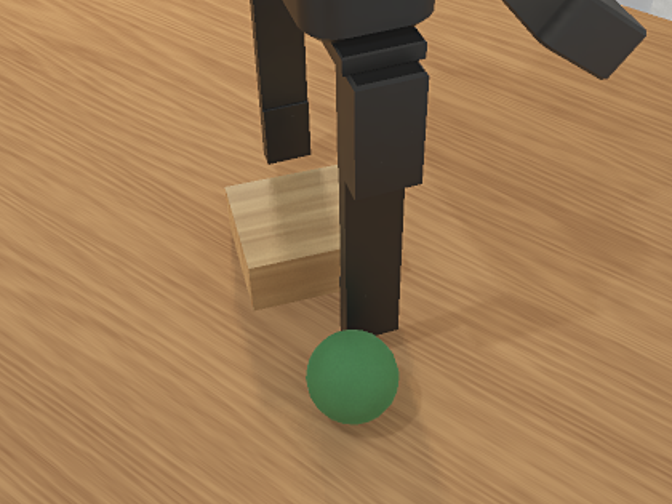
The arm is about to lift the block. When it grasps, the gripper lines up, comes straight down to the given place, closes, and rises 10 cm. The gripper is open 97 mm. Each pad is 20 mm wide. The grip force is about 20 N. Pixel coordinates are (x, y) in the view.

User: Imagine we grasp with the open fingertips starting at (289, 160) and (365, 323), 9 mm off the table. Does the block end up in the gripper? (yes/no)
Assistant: yes
